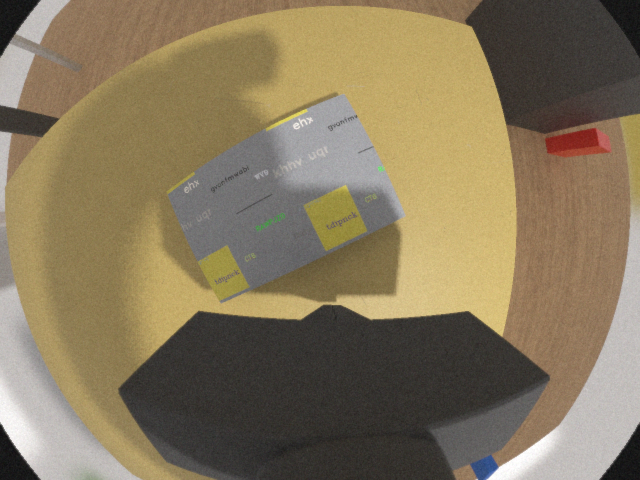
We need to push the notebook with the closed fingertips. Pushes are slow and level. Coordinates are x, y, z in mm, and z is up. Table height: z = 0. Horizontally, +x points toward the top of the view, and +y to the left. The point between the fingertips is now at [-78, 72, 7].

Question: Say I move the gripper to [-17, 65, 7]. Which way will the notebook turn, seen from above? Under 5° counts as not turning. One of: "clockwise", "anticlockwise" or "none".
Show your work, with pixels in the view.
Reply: The push goes from [331, 307] to [344, 216].
In the view, it goes mostly up.
The center of mass is at [277, 199].
The push's line passes right of the center of mass.
Pushing up, right of the center of mass, turns it counterclockwise.
Answer: anticlockwise
